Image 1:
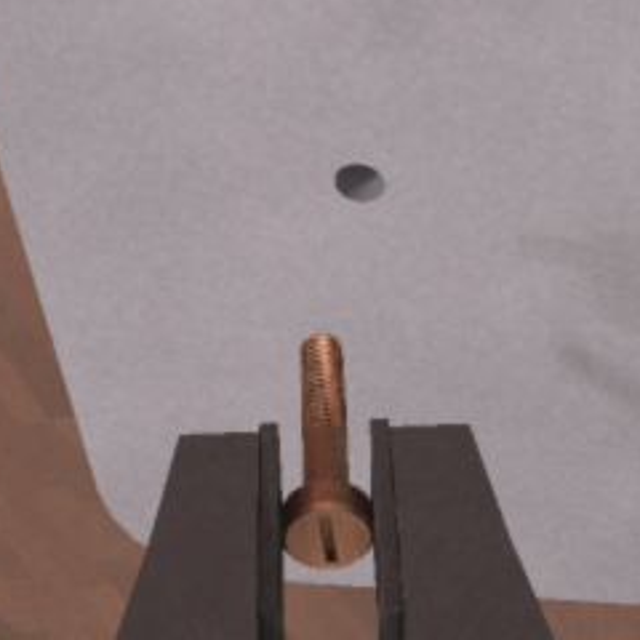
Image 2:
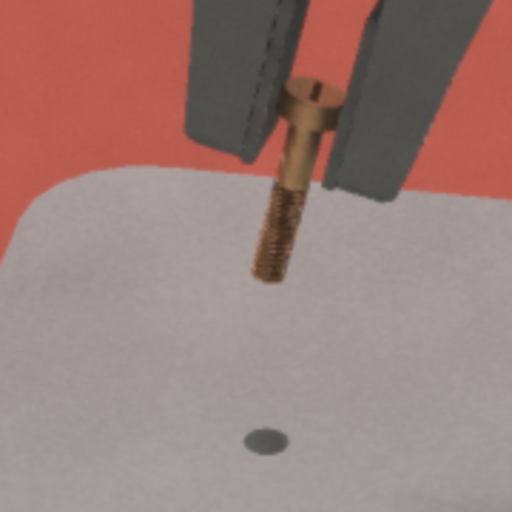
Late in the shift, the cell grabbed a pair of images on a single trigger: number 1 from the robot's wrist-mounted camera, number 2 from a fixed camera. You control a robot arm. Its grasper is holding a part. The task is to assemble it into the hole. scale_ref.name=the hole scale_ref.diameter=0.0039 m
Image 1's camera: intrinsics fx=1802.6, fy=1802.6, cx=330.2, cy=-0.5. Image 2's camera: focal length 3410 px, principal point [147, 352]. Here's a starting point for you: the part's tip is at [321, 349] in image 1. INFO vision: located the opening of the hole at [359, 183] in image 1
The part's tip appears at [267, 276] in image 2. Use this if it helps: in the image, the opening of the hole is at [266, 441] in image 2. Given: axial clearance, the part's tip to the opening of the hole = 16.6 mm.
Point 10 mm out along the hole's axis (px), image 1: [339, 279]
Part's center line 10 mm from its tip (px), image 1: [325, 454]
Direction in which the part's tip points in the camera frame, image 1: [-0.03, -0.50, 0.87]
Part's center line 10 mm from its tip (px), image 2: [295, 169]
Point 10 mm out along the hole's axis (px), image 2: [268, 343]
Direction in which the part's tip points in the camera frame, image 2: [-0.21, 0.85, 0.49]
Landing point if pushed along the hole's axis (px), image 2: [264, 441]
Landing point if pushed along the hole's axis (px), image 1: [357, 182]
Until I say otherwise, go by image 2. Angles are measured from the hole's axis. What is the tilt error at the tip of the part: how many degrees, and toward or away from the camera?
4.6° toward the camera
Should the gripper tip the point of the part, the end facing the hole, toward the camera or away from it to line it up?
Away from it
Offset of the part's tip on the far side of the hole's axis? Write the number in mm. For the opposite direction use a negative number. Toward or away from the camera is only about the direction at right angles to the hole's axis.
0.1
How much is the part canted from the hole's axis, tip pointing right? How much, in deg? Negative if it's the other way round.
-12.2
